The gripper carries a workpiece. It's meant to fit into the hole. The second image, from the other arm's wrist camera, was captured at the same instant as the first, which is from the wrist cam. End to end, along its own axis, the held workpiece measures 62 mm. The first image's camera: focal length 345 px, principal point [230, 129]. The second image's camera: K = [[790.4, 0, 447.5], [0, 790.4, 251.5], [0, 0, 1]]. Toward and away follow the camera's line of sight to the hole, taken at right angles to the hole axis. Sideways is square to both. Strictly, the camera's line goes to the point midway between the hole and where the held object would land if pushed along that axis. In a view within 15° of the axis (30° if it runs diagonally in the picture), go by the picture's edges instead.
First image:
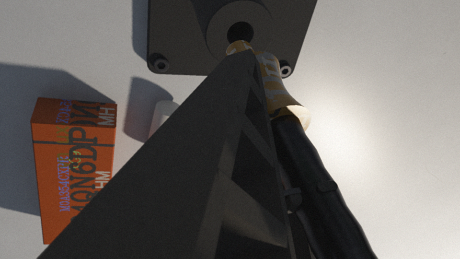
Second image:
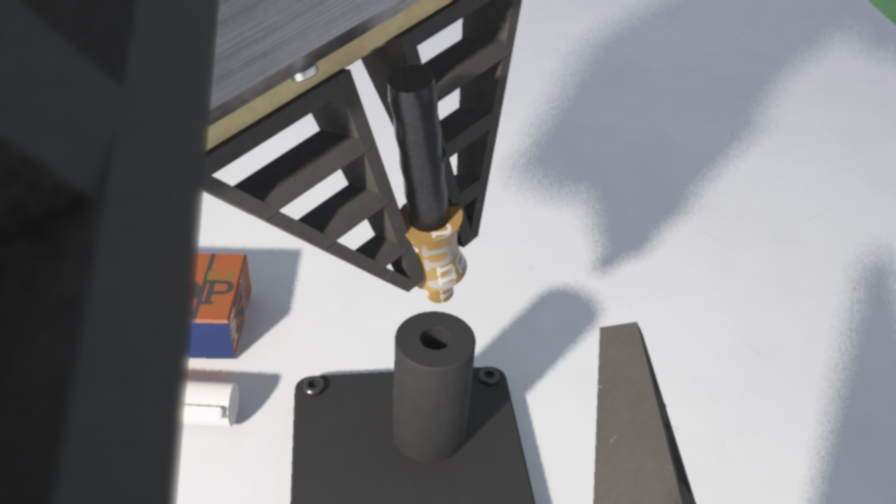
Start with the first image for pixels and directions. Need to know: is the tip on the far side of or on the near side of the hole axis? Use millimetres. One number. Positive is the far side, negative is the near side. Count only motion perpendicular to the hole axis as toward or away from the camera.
-2.9
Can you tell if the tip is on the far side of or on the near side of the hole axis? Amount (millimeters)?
2.9 mm to the near side
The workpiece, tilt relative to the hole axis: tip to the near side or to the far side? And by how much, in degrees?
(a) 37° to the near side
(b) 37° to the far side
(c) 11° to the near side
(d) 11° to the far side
c
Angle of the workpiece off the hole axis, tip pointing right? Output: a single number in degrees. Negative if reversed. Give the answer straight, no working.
-1
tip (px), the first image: [238, 51]
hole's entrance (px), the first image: [240, 34]
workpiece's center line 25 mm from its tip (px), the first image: [277, 125]
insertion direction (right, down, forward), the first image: [-0.21, -0.65, 0.73]
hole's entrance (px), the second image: [435, 338]
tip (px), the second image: [439, 293]
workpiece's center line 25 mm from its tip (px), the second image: [430, 220]
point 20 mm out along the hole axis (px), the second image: [439, 276]
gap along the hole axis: 11.6 mm
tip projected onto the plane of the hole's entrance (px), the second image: [437, 327]
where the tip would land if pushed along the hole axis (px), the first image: [228, 30]
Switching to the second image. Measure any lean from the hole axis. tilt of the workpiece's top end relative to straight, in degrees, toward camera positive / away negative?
+9°
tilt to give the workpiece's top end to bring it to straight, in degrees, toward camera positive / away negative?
-9°
